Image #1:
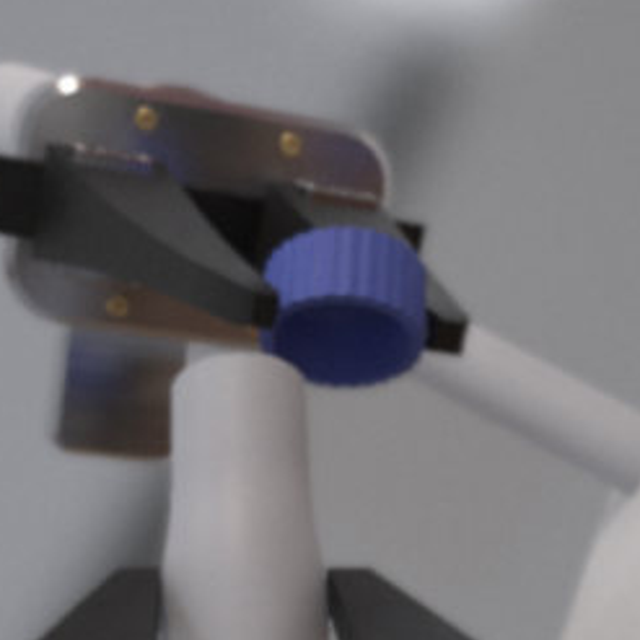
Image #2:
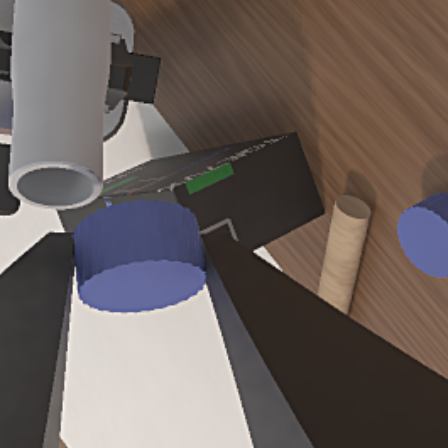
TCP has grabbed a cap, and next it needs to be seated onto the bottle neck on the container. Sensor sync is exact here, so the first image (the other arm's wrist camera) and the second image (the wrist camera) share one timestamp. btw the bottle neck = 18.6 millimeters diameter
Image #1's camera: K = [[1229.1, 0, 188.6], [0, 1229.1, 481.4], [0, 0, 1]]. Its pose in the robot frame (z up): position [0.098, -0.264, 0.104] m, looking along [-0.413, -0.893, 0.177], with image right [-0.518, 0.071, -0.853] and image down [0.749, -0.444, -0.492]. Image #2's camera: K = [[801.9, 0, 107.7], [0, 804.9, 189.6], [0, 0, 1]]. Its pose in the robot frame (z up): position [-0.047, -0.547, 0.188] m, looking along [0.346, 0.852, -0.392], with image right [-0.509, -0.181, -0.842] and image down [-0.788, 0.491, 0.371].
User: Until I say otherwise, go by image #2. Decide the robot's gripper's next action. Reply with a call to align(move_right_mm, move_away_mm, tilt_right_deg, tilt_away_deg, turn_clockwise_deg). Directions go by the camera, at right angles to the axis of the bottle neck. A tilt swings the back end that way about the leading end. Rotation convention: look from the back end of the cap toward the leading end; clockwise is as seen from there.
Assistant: align(-15.5, -0.4, -6, 0, 0)
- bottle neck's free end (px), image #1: (239, 387)
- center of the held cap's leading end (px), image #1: (341, 344)
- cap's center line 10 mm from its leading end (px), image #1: (344, 288)
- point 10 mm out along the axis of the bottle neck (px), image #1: (237, 327)
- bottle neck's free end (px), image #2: (55, 187)
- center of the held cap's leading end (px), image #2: (134, 231)
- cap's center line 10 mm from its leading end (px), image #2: (141, 279)
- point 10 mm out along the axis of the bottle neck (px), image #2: (53, 233)
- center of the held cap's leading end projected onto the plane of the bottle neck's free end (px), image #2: (134, 189)
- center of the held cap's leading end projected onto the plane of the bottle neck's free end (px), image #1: (344, 398)
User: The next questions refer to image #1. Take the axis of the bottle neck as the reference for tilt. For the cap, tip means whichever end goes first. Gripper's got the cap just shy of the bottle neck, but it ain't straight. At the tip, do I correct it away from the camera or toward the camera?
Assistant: Away
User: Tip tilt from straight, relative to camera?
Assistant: 2° toward the camera.
